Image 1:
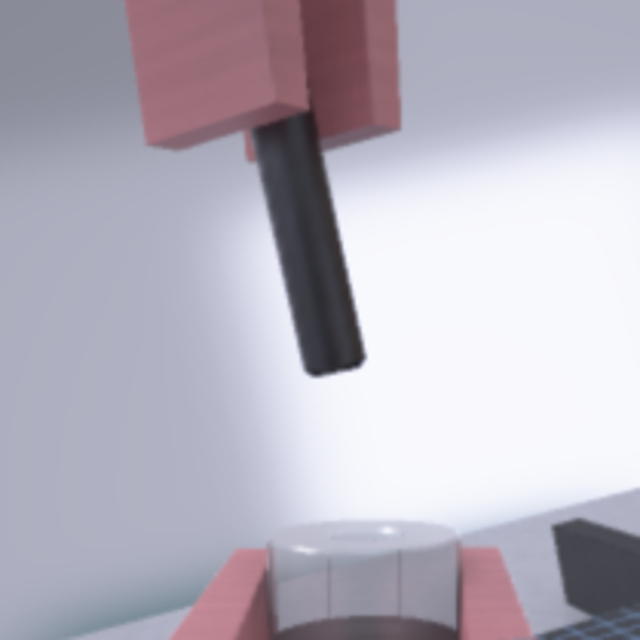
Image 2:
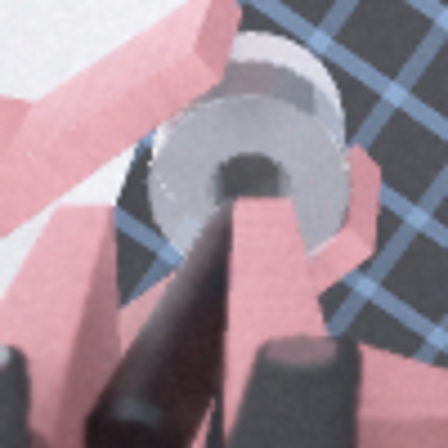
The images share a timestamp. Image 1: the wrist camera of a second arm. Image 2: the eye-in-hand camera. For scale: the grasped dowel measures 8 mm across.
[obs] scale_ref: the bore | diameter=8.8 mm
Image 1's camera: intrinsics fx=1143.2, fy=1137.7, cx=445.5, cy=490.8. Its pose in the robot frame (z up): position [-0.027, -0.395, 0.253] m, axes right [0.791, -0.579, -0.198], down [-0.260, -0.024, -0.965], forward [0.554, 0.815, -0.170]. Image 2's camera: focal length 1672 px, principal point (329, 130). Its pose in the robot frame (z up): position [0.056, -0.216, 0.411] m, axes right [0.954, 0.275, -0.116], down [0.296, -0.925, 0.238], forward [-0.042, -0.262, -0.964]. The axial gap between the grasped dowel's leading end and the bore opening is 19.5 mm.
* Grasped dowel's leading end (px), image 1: (337, 373)
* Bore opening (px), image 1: (364, 533)
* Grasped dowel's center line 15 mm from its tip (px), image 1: (310, 250)
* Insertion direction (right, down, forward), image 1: [0.01, 0.99, 0.13]
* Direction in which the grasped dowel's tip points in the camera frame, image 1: [0.20, 0.97, 0.14]
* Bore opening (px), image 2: (249, 191)
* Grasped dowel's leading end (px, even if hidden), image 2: (246, 229)
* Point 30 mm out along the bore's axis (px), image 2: (247, 309)
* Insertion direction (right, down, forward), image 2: [-0.04, -0.36, 0.93]
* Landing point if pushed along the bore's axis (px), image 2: (247, 160)
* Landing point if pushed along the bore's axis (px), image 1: (340, 530)
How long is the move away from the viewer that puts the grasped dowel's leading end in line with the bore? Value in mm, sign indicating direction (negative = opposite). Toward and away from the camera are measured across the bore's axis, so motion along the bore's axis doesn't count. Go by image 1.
-3
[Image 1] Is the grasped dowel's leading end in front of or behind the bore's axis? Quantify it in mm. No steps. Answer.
3 mm behind
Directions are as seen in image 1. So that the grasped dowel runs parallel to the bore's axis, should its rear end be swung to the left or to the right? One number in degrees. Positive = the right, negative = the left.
11
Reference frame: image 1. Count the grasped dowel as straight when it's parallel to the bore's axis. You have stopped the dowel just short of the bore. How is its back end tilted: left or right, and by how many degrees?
Left, 11°
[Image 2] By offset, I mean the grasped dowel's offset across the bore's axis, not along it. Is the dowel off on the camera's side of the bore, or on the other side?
the camera's side
